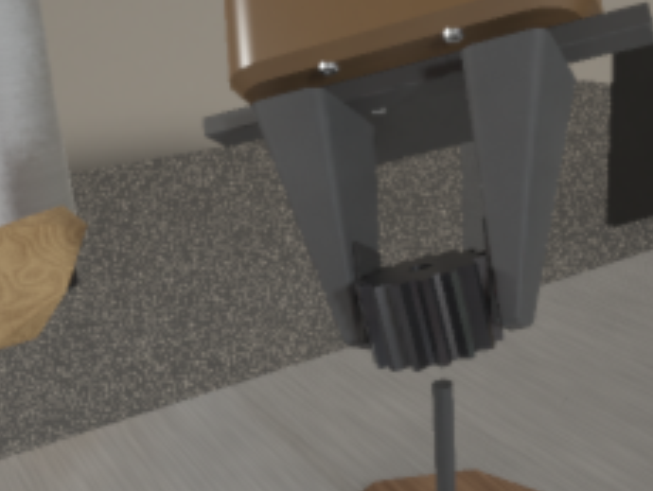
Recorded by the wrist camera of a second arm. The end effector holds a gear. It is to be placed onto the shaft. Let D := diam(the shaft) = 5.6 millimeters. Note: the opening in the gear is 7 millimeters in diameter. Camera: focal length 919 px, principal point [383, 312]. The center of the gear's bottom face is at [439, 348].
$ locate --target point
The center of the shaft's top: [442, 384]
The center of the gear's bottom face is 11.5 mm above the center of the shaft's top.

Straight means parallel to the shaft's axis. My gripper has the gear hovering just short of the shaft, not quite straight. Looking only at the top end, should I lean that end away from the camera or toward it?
Toward the camera.

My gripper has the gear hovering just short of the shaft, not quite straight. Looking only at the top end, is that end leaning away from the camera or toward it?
Away from the camera.

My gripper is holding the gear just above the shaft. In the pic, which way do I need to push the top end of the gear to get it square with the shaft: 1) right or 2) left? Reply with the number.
1

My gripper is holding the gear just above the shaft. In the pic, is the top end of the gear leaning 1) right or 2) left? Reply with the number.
2

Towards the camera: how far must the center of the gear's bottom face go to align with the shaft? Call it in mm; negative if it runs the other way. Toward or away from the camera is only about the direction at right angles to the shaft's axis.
-2.2

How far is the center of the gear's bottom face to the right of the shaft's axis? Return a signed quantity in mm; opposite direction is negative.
-0.5

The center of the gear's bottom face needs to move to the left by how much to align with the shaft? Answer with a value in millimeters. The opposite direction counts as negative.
-0.5

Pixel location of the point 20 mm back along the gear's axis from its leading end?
[421, 273]

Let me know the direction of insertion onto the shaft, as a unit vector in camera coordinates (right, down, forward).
[0.06, 0.92, 0.39]

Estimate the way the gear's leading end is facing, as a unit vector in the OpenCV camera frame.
[0.24, 0.95, 0.22]

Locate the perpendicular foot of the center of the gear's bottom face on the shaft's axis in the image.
[441, 344]

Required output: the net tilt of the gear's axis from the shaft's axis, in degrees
14°
